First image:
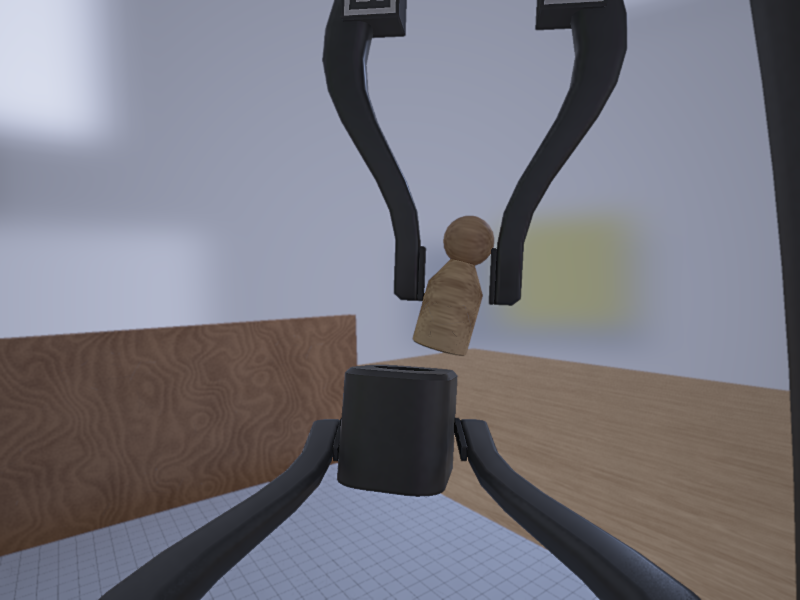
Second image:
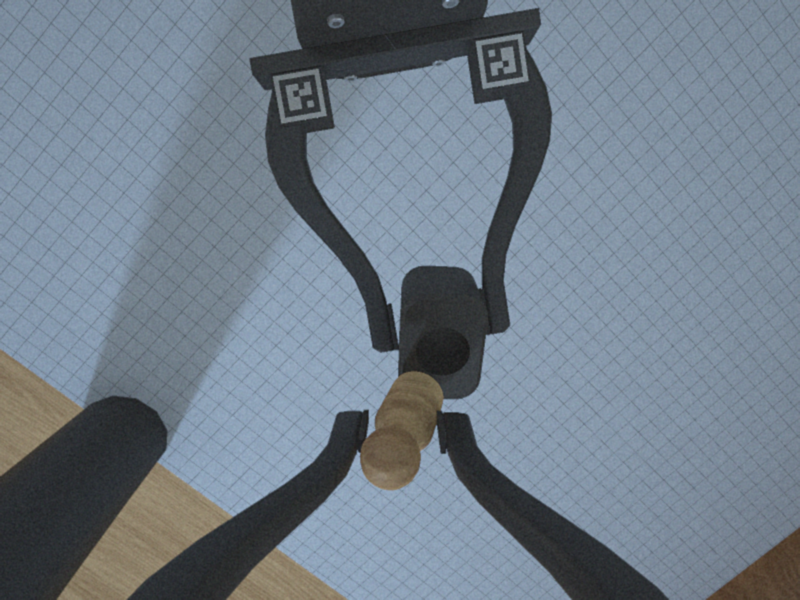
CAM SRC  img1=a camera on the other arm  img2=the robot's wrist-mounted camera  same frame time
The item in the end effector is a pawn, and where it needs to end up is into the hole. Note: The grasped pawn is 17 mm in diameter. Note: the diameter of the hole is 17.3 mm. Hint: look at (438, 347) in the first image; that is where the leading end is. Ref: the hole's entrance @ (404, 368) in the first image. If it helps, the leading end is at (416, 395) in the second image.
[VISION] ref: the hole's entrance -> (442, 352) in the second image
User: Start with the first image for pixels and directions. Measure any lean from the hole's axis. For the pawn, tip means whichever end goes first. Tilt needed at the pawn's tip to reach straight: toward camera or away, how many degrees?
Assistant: Toward, 7.8°
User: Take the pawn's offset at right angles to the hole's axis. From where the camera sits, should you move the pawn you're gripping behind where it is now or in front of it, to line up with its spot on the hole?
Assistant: In front
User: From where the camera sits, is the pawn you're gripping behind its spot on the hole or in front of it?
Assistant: Behind
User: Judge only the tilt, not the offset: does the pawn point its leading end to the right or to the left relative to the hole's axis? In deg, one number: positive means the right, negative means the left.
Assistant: -12.0
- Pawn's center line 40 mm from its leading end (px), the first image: (474, 219)
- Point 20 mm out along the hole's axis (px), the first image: (409, 297)
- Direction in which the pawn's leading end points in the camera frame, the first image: [-0.26, 0.96, 0.05]
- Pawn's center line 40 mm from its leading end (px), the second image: (383, 474)
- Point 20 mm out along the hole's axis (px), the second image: (448, 387)
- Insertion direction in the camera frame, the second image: [0.01, -0.39, 0.92]
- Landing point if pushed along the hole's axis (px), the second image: (416, 384)
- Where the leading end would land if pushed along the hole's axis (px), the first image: (437, 368)
